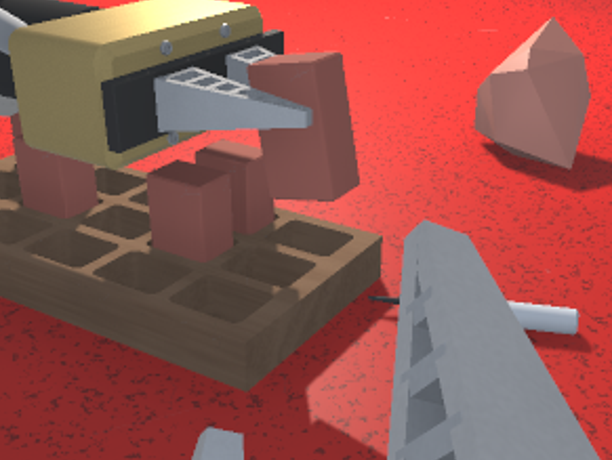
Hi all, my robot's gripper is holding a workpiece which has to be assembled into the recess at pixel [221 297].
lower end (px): (315, 192)
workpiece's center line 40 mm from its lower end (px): (298, 84)
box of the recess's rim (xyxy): [165, 273, 276, 325]
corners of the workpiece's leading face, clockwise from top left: (272, 198), (299, 183), (358, 185), (333, 201)
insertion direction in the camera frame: [-0.03, 0.88, 0.47]
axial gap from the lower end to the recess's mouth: 37.0 mm
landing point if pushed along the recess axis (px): (315, 279)

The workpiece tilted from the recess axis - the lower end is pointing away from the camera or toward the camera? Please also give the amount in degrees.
toward, 7°

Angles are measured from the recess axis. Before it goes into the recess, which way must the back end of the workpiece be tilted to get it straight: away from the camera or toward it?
The back end must be tilted 7° toward the camera.

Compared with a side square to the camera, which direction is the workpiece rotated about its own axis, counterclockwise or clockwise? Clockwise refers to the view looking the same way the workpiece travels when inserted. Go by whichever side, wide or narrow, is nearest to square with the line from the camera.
clockwise

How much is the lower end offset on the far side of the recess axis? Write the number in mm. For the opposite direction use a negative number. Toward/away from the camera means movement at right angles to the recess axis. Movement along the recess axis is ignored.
+12.4
